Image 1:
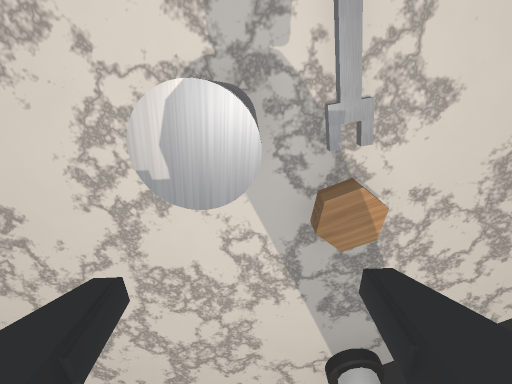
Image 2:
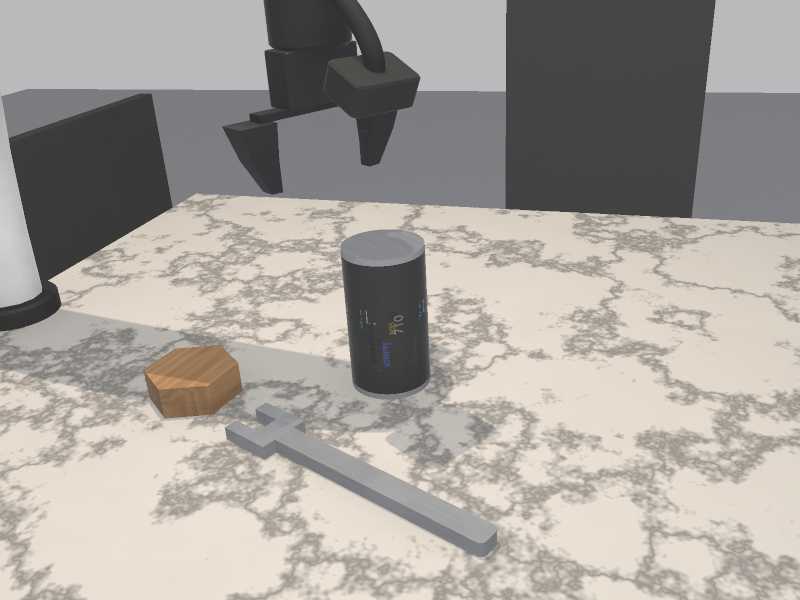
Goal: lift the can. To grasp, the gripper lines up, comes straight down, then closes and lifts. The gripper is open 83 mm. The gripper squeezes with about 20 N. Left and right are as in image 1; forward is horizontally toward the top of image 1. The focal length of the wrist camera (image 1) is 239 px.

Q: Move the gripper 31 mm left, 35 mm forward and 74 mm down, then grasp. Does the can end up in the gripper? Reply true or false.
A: true

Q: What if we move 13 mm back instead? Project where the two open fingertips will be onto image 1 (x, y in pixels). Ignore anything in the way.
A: [134, 313] and [354, 305]

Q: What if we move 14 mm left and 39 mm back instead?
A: [112, 358] and [310, 351]

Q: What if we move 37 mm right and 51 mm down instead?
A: [238, 216] and [387, 211]

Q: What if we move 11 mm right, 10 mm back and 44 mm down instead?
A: [190, 238] and [342, 233]

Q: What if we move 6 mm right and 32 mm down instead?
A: [170, 236] and [344, 230]

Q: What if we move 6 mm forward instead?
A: [123, 275] and [363, 267]

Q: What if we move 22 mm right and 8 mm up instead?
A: [182, 307] and [437, 298]
